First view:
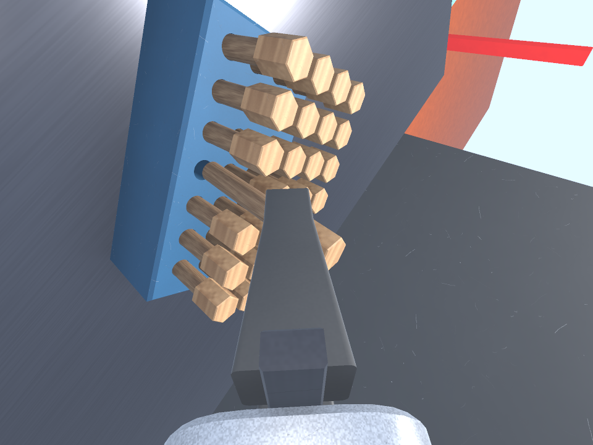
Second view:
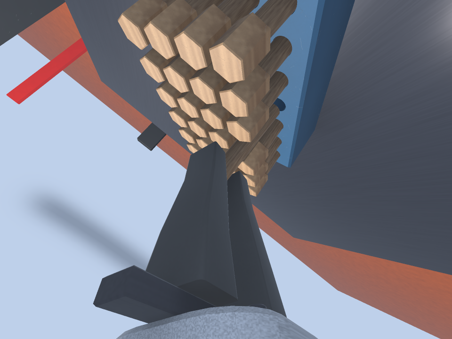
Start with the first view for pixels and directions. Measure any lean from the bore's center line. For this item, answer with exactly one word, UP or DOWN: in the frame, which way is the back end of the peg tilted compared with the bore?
DOWN
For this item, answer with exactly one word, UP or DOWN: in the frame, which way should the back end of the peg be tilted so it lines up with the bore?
UP
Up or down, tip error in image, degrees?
Up 4.1°
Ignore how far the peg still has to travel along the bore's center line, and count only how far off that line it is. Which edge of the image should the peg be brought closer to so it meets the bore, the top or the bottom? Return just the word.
bottom
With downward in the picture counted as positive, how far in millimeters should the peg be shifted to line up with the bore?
+1.6 mm
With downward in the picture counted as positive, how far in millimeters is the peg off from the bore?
-1.6 mm
